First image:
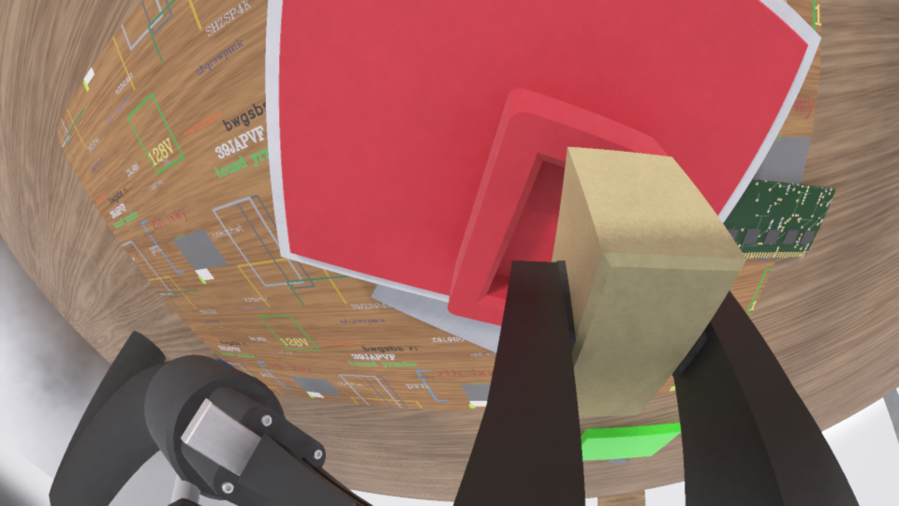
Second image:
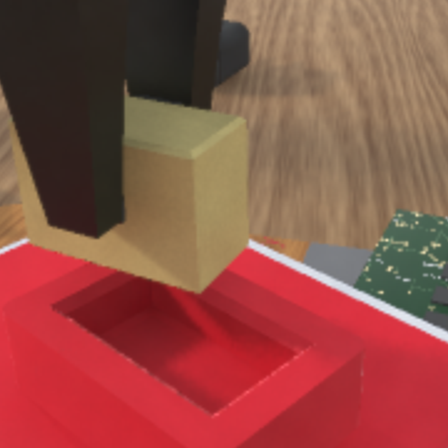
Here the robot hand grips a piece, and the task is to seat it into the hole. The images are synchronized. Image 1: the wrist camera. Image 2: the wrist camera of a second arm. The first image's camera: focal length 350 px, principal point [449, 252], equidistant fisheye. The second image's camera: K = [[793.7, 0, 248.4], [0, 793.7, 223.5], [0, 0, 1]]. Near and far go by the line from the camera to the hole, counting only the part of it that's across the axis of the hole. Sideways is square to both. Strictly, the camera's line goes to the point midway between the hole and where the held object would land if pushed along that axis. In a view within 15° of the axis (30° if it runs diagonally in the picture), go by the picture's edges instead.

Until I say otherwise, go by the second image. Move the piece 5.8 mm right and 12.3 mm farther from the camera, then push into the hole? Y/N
No. That move goes the wrong way. Roll the piece 16° clockwise, as seen from its rear end. Move the piece 5.8 mm right and 12.3 mm closer to the camera. Then slide it straight in.
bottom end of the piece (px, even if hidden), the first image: [600, 240]
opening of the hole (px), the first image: [554, 255]
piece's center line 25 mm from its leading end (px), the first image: [629, 355]
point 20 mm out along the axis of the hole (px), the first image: [562, 325]
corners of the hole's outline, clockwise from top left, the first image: [544, 164], [636, 197], [559, 317], [485, 300]
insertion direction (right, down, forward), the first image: [0.14, -0.65, 0.75]
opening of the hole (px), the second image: [176, 324]
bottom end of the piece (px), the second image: [138, 248]
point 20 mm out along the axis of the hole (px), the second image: [170, 228]
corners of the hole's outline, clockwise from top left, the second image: [63, 305], [149, 261], [299, 344], [212, 405]
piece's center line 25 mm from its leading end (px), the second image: [127, 123]
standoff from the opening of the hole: 9.3 mm
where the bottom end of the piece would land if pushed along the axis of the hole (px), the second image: [142, 289]
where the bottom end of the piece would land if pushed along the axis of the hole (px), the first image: [592, 212]
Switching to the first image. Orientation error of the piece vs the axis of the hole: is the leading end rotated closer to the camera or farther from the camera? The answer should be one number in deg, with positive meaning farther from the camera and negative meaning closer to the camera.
0
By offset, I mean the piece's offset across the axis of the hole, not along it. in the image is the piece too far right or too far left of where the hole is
too far right
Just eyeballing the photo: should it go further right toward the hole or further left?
It should go further left.
